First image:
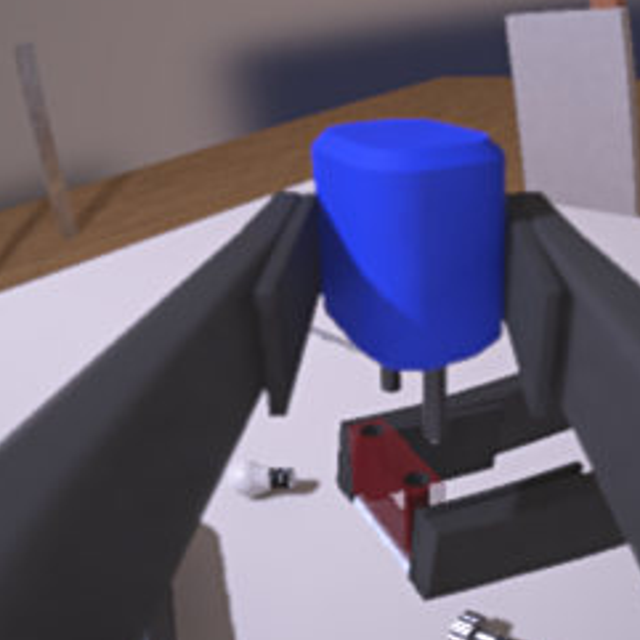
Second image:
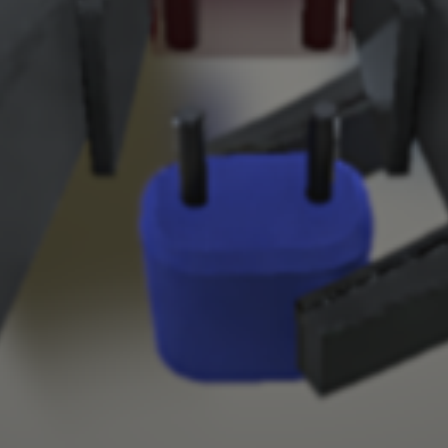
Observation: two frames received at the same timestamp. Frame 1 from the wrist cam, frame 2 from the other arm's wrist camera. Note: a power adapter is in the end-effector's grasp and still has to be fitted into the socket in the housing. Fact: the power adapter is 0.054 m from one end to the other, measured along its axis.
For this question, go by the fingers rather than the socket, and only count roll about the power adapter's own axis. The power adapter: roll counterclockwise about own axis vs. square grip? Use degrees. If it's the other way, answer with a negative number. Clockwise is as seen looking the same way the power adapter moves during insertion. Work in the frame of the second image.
25.8
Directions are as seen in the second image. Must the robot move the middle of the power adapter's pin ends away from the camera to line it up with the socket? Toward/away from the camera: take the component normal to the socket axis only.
Yes
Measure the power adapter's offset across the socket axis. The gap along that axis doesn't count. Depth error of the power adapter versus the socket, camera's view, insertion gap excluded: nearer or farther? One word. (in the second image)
nearer
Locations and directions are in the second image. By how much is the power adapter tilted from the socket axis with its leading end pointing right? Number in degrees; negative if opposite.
0.0
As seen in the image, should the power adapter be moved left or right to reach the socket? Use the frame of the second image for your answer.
Left
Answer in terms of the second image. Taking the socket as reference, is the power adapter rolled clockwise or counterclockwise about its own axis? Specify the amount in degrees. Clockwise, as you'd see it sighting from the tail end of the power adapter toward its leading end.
Clockwise, 2.3°
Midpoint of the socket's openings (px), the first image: (393, 453)
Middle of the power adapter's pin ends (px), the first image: (412, 411)
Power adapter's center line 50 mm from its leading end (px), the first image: (403, 154)
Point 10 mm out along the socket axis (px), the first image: (391, 412)
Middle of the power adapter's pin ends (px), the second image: (257, 111)
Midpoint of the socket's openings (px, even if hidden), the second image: (250, 42)
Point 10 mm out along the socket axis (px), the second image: (250, 98)
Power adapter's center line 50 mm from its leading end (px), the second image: (256, 321)
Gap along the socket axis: 9 mm
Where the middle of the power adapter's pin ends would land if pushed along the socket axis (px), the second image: (257, 58)
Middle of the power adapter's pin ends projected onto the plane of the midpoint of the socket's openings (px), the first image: (413, 450)
